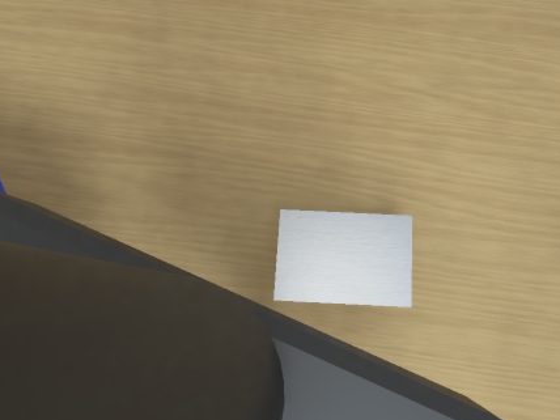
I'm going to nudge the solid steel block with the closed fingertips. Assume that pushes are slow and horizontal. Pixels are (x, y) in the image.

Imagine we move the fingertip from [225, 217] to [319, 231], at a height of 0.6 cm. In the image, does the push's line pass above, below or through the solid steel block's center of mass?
Above it

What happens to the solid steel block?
It slides, and turns clockwise by about 20° (seen from above).
